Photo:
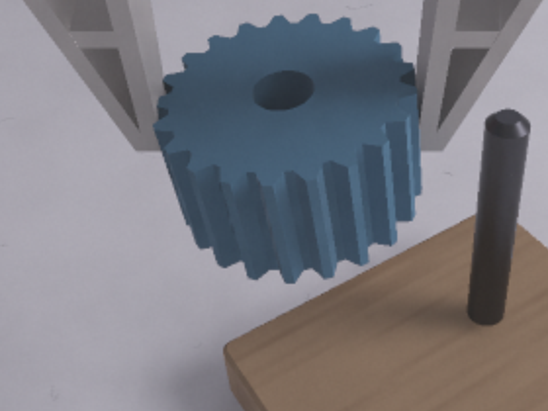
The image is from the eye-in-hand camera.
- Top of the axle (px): (508, 116)
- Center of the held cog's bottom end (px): (301, 188)
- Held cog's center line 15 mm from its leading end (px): (288, 116)
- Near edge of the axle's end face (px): (509, 124)
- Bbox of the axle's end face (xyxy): [495, 108, 521, 124]
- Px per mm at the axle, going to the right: 5.7
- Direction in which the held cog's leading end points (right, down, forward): [0.12, 0.71, 0.69]
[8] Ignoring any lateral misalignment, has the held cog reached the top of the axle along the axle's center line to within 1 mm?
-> No
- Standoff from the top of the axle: 5.3 mm
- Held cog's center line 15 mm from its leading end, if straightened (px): (295, 112)
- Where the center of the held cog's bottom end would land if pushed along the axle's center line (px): (304, 212)
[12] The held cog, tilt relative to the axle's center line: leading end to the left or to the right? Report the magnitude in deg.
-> Right, 4°
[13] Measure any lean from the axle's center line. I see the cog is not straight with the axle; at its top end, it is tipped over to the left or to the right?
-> It is tipped to the left.
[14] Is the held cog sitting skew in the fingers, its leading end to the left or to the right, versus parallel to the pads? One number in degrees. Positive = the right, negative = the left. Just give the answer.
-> 7
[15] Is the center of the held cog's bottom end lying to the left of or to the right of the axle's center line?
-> Left
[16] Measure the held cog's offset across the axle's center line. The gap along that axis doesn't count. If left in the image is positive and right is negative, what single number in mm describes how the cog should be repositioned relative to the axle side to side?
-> -34.1 mm
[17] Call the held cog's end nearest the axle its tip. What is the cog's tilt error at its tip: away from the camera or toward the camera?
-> The tip is off by 4° away from the camera.
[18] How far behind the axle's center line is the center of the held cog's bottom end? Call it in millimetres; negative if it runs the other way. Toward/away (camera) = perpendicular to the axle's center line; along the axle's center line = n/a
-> -26.2
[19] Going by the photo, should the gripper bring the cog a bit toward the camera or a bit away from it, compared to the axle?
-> A bit away from the camera, 26.2 mm.
